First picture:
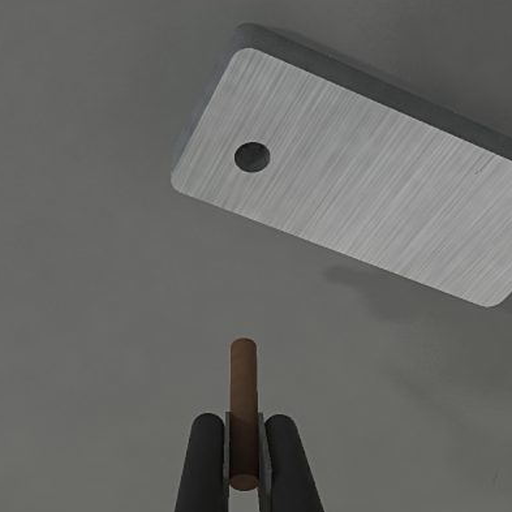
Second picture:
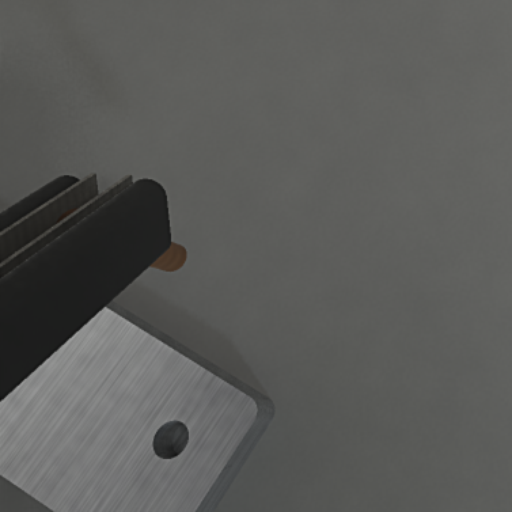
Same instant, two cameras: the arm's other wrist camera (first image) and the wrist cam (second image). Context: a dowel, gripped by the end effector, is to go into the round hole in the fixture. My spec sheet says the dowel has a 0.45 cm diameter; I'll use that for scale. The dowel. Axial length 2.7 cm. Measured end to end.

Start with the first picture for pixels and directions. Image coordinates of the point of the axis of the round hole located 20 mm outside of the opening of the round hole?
[253, 238]
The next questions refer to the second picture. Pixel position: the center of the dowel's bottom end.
[172, 257]
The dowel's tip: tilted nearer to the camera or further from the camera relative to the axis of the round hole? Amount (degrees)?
0°
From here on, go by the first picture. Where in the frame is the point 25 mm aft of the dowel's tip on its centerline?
[244, 469]
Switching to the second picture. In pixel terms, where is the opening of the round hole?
[170, 439]
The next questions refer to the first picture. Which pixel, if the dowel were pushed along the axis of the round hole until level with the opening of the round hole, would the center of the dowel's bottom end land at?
[243, 281]
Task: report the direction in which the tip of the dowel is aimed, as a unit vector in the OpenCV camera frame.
[0.05, -0.72, 0.69]
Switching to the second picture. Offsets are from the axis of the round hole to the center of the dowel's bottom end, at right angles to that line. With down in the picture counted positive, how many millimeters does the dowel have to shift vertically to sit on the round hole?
27 mm
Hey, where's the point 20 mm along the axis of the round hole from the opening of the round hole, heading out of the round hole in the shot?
[103, 444]
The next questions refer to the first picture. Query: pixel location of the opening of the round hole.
[252, 157]
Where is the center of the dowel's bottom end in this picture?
[243, 346]
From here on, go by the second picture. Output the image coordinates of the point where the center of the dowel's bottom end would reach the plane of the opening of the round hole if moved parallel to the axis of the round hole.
[217, 272]
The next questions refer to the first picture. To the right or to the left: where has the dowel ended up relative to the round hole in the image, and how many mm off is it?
To the left, 2 mm
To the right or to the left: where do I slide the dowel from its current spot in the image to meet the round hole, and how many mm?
To the right, 2 mm
